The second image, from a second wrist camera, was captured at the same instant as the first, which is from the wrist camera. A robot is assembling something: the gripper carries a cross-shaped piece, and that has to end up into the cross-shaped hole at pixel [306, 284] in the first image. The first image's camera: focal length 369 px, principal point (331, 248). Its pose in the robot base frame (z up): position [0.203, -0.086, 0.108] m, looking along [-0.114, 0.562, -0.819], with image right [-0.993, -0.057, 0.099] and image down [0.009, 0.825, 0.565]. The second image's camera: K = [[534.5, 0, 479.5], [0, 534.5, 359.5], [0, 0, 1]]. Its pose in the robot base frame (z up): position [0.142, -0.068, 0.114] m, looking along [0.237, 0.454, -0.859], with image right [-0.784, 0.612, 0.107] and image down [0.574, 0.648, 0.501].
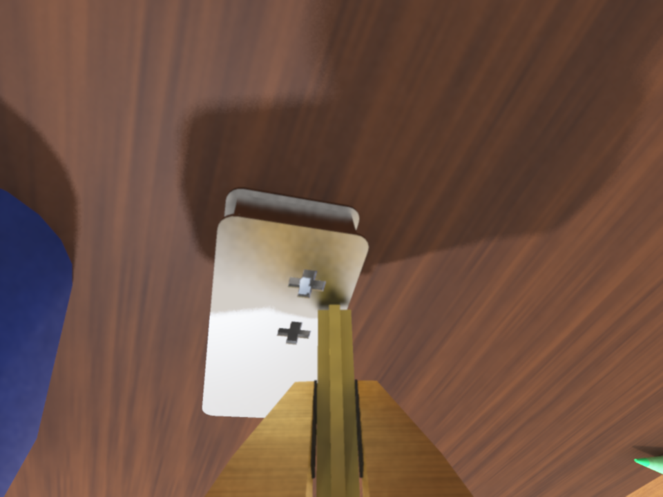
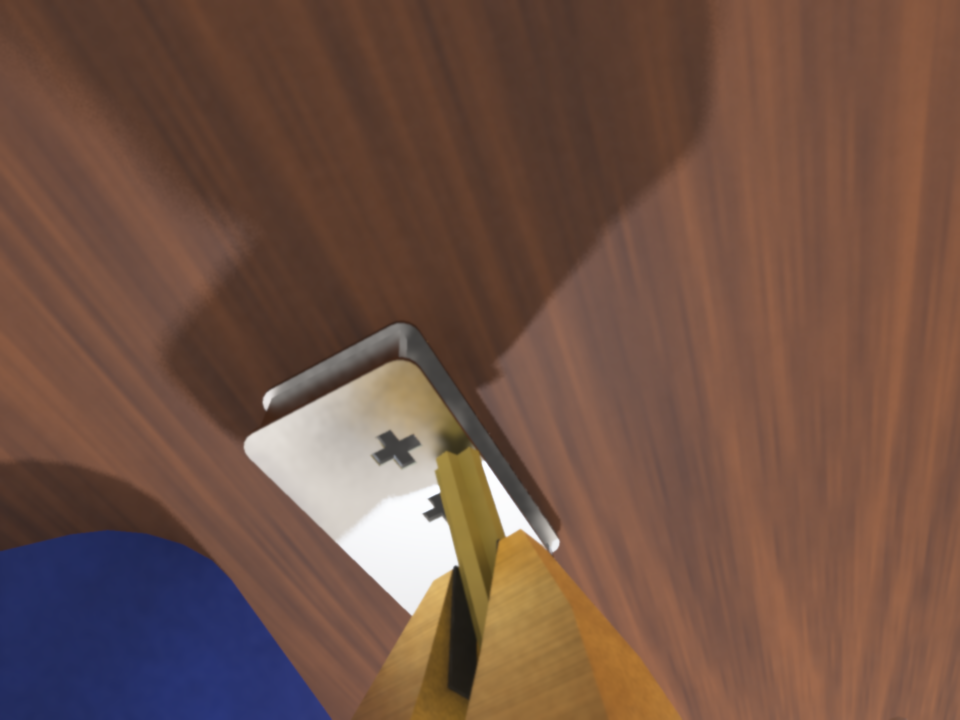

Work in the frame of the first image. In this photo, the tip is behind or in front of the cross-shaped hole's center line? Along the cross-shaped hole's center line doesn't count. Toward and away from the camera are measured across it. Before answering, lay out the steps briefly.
The first image: tip at (334, 311), cross-shaped hole at (306, 284)
The second image: tip at (456, 460), cross-shaped hole at (396, 450)
Let g be the gap along the axis, d the offset away from the first image's camera, and s the offset to the right in the first image
s ≈ 7.8 mm
In the first image it looks 9.5 mm out along the axis: 0.64 g + 0.76 d - 0.04 s = 9.5
In the second image it looks 13.5 mm across the axis (right is positive): 0.78 d + 0.62 s = 13.5
Solving: g = 2.1 mm, d = 11.1 mm
Final answer: behind
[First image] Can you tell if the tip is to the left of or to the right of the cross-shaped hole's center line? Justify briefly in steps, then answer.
Tip at (334, 311), cross-shaped hole at (306, 284)
Gap along the axis ≈ 2.1 mm
Pushed straight in, it lands at (333, 307)
Its miss has a component of 24.2 px to the right
Scale that way ≈ 3.11 px/mm
Offset = 24.2 / 3.11 = 7.8 mm
Final answer: right
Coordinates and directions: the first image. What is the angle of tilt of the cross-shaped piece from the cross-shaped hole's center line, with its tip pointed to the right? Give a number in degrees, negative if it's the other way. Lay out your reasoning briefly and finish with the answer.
Tip at (334, 311)
30 mm back along its center line: (336, 410)
If it were straight, that would be at (346, 393)
The difference has a component of 11.4 px to the left
At about 3.71 px/mm, that's 11.4 / 3.71 = 3.1 mm
Its back end leans asin(3.1 / 30) = 6° that way, so its tip points to the right
Final answer: 6
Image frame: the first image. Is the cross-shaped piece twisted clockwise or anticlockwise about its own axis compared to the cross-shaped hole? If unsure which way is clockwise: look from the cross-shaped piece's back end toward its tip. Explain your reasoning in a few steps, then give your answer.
Across its tip, its midline runs from (317, 311) to (350, 311)
Matched to the cross-shaped hole, that would run from (318, 310) to (350, 313)
So it's rolled about 15° anticlockwise
Final answer: anticlockwise
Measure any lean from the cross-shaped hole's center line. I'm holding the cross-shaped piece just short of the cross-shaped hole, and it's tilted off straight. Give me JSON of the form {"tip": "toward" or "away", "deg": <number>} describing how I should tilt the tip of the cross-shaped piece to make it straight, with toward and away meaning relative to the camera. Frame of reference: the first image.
{"tip": "away", "deg": 20}
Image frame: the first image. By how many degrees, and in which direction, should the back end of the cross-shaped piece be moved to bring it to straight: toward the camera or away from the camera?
20°, toward the camera
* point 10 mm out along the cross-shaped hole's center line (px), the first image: (308, 306)
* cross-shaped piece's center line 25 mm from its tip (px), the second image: (486, 567)
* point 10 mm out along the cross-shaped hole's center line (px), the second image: (395, 481)
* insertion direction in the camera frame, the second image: [-0.11, -0.50, 0.86]
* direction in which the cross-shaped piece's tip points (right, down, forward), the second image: [-0.27, -0.73, 0.63]
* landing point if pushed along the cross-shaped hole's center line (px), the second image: (455, 454)
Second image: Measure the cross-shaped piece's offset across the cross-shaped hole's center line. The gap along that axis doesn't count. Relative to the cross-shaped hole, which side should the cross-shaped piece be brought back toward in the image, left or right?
Left
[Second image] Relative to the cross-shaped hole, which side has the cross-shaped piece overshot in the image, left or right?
Right
